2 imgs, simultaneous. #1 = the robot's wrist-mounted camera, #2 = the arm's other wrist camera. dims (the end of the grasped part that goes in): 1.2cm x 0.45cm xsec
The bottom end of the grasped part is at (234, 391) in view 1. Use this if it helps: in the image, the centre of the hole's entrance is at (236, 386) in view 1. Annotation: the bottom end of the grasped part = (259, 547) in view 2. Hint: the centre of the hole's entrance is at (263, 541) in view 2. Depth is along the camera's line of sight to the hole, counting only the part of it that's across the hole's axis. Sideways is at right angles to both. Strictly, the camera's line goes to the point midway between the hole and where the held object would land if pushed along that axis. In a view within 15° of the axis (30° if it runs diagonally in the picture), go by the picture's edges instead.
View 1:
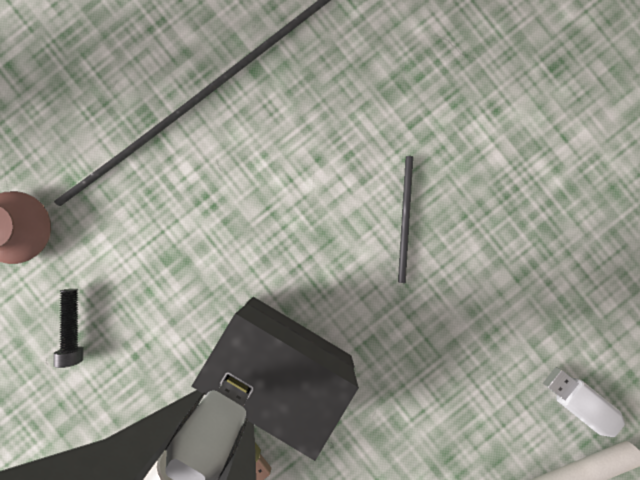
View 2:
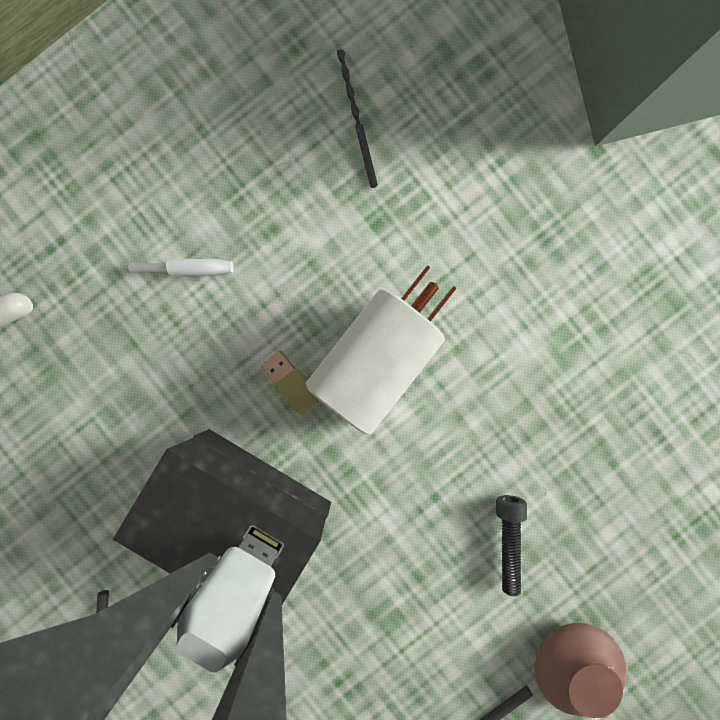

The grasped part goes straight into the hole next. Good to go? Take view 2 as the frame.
Yes. It's lined up and straight, so slide it straight in.
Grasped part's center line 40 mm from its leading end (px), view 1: (192, 463)
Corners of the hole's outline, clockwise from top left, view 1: (227, 373), (252, 388), (246, 398), (221, 383)
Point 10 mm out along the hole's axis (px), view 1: (229, 398)
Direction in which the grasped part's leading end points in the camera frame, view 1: [0.00, 0.01, 1.00]
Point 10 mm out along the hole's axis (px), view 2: (255, 556)
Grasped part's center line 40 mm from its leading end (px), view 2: (209, 637)
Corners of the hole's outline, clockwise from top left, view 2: (251, 526), (283, 544), (275, 557), (244, 538)
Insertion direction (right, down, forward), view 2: [0.00, -0.01, 1.00]
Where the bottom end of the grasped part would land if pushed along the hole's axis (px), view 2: (263, 541)
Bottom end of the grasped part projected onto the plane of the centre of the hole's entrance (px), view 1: (237, 386)
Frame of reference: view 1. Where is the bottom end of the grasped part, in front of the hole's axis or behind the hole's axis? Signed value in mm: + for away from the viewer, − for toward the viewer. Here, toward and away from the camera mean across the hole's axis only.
0.1
